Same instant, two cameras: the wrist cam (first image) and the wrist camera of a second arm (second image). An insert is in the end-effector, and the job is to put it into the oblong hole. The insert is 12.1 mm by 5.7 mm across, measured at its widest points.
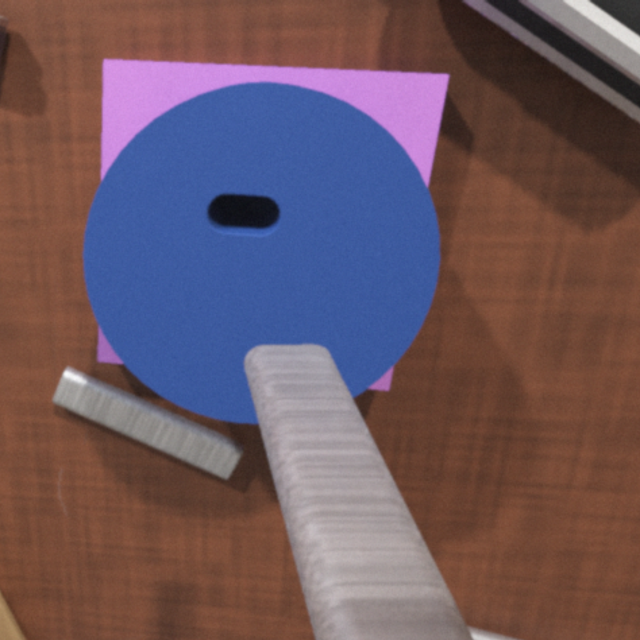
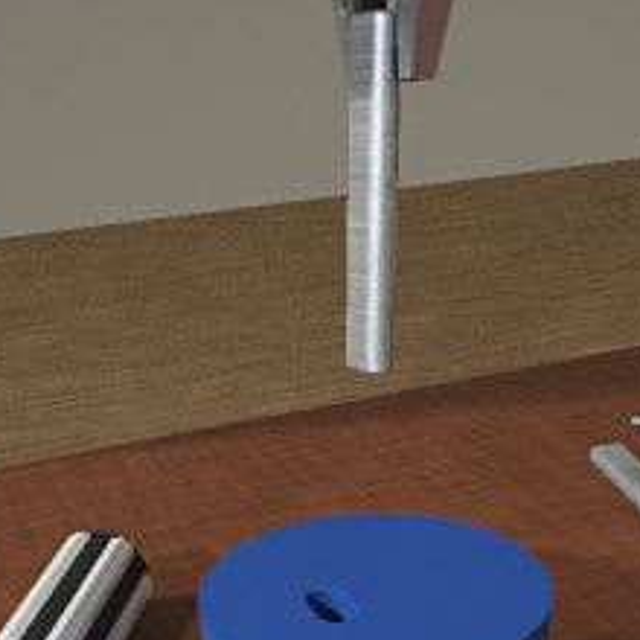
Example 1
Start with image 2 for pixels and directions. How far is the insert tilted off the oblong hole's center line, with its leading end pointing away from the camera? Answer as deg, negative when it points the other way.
-11

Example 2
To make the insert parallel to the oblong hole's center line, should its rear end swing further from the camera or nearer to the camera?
nearer

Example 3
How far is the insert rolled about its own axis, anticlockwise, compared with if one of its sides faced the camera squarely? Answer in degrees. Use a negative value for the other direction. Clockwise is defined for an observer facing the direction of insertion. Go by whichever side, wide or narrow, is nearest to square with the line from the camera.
+24

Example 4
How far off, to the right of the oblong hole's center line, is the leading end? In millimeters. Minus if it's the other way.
+8.5

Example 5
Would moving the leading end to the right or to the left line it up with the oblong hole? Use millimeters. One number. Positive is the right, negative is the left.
-8.5

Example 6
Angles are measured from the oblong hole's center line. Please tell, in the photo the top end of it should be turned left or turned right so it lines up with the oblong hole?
left

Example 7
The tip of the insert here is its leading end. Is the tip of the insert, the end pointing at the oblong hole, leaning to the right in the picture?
No

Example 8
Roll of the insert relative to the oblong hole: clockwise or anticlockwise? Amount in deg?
anticlockwise, 2 deg

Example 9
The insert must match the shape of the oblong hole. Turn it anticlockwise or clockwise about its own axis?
clockwise

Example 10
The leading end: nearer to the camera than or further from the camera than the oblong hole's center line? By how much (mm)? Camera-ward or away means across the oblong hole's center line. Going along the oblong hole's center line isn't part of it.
further, 11.3 mm
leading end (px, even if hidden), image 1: [287, 360]
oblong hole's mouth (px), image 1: [243, 215]
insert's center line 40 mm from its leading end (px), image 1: [376, 596]
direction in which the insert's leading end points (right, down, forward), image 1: [0.00, -0.45, 0.89]
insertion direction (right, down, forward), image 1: [0.15, -0.34, 0.93]
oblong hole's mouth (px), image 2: [331, 604]
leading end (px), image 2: [369, 369]
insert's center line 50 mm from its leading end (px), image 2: [375, 49]
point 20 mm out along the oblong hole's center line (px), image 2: [326, 506]
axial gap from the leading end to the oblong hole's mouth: 41.0 mm
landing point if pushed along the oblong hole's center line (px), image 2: [374, 575]
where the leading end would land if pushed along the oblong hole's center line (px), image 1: [277, 278]

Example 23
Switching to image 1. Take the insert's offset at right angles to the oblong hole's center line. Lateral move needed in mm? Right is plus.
-7.1 mm

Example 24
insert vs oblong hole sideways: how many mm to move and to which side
7.1 mm, left

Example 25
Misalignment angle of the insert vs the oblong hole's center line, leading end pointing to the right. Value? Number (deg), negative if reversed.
-9

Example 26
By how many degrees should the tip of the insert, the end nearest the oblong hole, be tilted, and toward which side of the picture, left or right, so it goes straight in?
9° to the right
